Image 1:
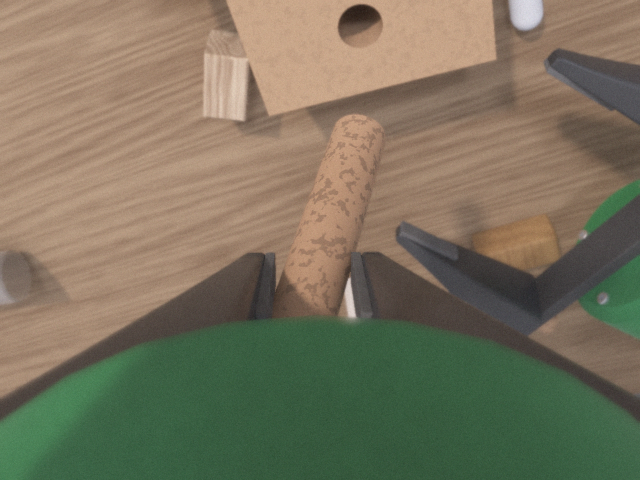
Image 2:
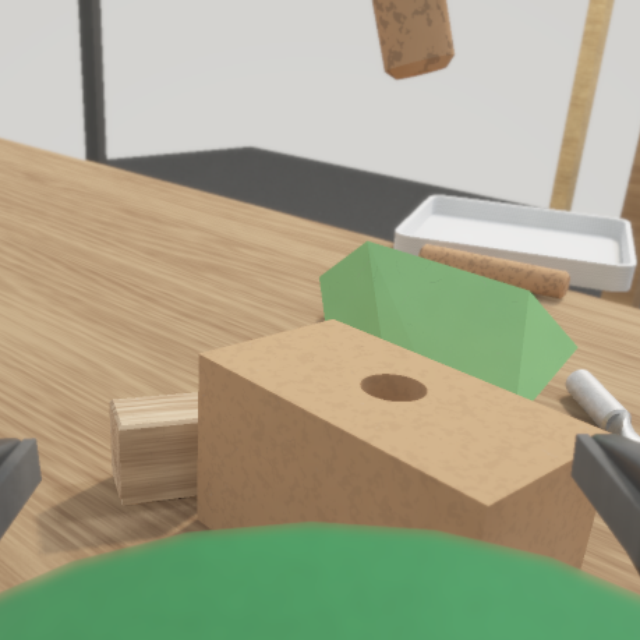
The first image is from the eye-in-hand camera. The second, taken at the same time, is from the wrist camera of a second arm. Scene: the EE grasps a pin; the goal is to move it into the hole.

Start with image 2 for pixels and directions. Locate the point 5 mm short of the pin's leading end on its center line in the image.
(416, 46)
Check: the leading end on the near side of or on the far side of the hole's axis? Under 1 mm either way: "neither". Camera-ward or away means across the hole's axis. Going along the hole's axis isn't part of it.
Far side
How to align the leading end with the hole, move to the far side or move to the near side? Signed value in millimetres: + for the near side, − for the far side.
+3
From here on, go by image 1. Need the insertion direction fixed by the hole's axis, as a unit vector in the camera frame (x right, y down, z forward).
[-0.01, -0.67, 0.74]
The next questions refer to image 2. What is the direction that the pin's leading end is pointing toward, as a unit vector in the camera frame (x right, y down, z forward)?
[0.21, 0.93, 0.29]
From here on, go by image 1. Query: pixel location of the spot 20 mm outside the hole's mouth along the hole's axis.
(364, 52)
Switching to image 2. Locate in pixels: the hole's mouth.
(393, 387)
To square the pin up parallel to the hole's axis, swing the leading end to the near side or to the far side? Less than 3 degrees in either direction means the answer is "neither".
Far side
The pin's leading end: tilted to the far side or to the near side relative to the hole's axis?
Near side
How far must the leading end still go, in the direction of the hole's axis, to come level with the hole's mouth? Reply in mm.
66 mm
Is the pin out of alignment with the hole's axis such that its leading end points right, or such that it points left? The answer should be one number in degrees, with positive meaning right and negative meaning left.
+17
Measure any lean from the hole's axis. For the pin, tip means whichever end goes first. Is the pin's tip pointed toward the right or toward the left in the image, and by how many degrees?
Toward the right, 17°
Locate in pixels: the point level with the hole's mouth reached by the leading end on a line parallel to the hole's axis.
(384, 380)
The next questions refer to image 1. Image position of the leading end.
(361, 130)
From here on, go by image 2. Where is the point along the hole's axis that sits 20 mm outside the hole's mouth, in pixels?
(404, 303)
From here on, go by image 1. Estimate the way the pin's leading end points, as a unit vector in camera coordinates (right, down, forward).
[0.26, -0.77, 0.58]
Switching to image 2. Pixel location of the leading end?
(421, 73)
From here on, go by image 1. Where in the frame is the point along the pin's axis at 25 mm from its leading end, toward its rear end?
(338, 202)
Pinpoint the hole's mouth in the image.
(360, 26)
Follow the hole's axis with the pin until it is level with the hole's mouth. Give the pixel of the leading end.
(348, 26)
